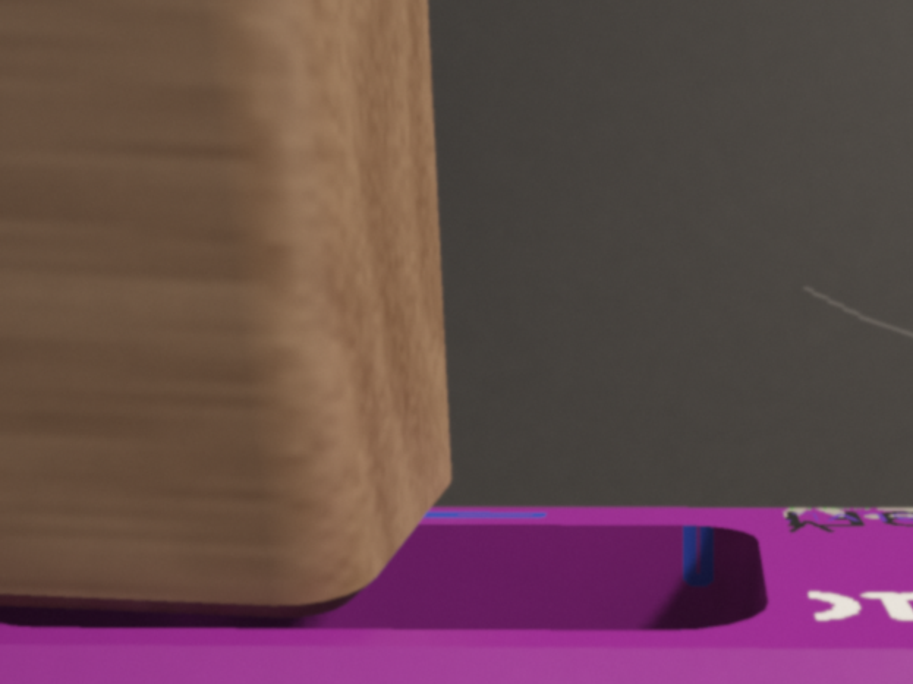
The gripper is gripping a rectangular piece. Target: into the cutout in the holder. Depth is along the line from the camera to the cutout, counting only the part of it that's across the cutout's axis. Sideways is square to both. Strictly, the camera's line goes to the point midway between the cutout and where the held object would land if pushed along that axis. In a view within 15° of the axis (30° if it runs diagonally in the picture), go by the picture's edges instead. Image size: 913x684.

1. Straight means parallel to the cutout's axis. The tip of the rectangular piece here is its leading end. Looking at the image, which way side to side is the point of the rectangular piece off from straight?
Right
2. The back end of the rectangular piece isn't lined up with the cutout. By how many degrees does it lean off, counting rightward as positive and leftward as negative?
-2°
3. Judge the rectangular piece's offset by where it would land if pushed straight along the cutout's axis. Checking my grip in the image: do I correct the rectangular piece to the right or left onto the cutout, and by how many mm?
Right, 16 mm
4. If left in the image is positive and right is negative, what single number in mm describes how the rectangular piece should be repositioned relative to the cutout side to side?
-16 mm
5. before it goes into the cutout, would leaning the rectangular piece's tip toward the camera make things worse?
no
